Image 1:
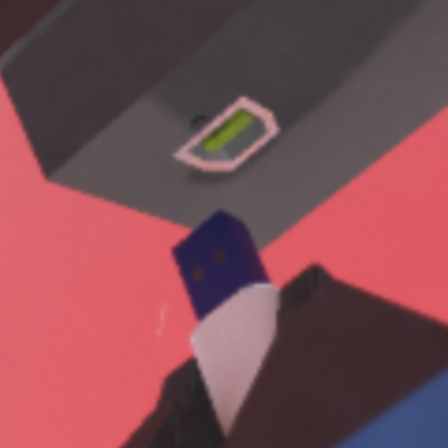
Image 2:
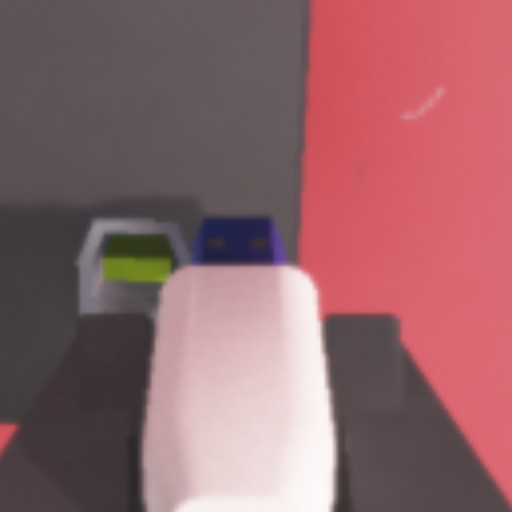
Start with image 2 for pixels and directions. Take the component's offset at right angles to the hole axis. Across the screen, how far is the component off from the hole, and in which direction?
8.9 mm to the right
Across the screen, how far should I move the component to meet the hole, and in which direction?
8.9 mm to the left
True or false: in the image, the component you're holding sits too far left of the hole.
False
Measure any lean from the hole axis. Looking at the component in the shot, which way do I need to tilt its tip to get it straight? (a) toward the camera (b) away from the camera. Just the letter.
b
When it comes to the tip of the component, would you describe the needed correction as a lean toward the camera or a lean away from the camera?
Away
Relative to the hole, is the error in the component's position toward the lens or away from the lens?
Toward the lens
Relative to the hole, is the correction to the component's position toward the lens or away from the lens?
Away from the lens
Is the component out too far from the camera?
No
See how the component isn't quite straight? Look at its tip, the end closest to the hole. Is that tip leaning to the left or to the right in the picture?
Left
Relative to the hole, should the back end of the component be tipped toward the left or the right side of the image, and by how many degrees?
Toward the left side, 2 degrees
